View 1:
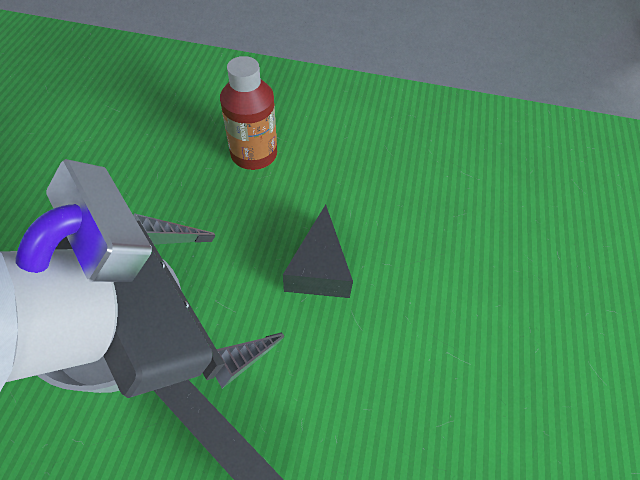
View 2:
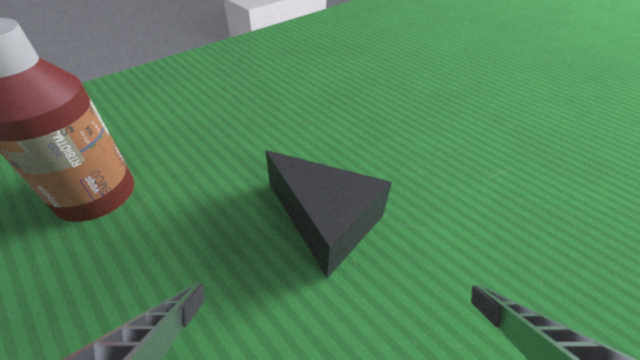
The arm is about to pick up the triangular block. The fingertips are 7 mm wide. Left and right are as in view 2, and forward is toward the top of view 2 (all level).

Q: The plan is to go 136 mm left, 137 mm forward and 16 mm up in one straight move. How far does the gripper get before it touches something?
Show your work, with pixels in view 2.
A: Path of the gripper's tip: [338, 293] to [112, 66]
Height above the table: 55 mm to 71 mm
After 121 mm, a finger hits the bottle at [68, 118].
Answer: About 121 mm
